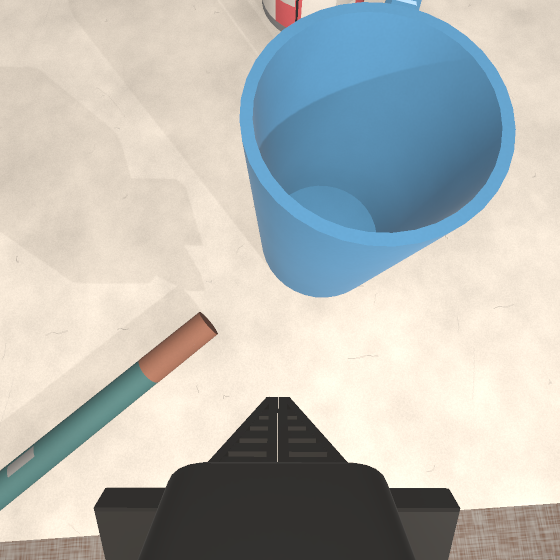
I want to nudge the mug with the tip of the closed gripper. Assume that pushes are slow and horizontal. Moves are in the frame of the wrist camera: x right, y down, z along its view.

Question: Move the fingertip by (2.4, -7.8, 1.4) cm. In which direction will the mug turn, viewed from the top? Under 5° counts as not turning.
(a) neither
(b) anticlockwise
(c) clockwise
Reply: a
